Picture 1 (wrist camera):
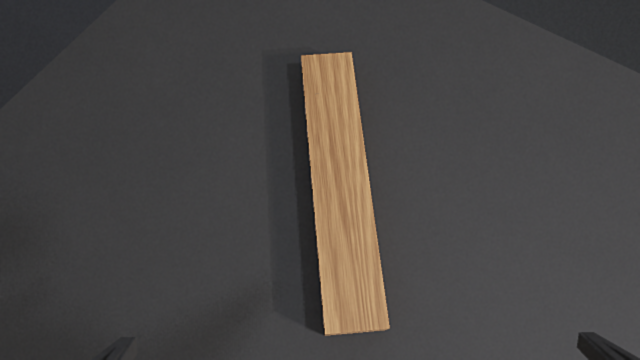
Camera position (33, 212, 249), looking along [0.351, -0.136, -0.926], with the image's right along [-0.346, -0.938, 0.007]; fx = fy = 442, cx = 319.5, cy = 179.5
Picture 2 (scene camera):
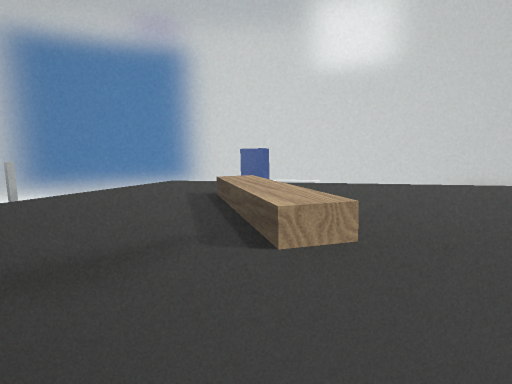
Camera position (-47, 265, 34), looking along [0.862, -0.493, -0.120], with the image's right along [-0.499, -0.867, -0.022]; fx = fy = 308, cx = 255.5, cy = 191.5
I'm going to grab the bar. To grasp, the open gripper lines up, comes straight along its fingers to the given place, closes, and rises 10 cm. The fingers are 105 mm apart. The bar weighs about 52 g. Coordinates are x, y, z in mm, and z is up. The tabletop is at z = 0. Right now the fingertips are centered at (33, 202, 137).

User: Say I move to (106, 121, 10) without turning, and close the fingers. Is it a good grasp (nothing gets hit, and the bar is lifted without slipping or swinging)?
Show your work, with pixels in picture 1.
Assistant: Open fingertips: (329, 176) and (508, 175)
Their height above the table: 10 mm
Way in: a finger hits the bar at (328, 182).
Answer: No.

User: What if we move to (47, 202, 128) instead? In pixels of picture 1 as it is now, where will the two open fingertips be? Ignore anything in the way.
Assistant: (139, 293) and (530, 289)

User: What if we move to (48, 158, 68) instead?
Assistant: (299, 274) and (557, 271)

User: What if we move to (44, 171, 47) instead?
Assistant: (276, 300) and (512, 298)
